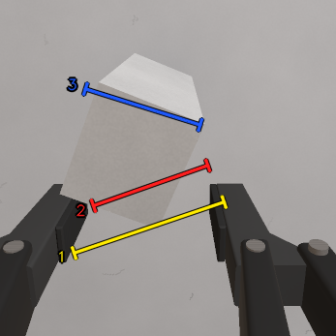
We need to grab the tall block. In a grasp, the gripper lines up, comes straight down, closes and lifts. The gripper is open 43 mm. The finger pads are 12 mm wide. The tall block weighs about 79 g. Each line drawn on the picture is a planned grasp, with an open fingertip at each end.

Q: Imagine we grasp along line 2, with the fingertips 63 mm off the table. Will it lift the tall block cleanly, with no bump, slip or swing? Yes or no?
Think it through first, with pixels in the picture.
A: Open fingertips: (93, 205) and (207, 165)
Way in: clear.
The fingers overlap it by 23 mm from their tips.
They meet a corner or a slope.
That's too steep for friction to hold.
Answer: No
